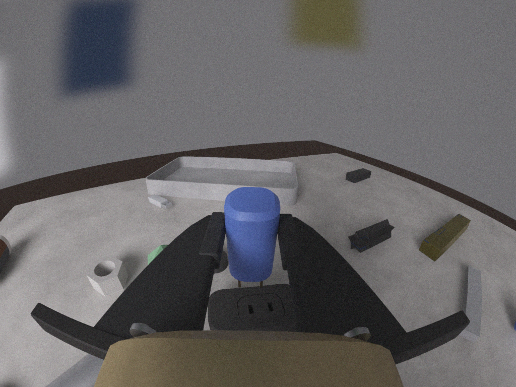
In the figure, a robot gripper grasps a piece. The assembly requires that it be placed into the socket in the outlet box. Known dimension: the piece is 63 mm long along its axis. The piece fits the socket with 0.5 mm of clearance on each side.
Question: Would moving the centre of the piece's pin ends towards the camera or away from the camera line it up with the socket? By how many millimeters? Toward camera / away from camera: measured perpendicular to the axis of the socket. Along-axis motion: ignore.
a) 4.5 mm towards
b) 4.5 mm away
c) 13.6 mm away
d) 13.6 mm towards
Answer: a

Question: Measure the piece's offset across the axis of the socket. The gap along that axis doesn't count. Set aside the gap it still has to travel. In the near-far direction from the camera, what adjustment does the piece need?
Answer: Move it nearer the camera.

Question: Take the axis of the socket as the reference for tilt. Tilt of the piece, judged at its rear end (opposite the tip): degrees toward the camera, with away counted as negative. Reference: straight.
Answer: 10.2°

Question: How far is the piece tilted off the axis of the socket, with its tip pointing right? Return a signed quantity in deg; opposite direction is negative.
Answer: -0.7

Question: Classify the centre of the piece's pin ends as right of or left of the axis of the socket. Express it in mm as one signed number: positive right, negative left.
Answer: -7.0
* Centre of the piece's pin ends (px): [250, 283]
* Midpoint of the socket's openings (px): [260, 307]
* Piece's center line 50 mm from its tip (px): [251, 222]
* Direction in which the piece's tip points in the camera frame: [-0.04, 0.83, 0.56]
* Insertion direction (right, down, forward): [-0.03, 0.91, 0.41]
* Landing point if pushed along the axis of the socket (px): [250, 301]
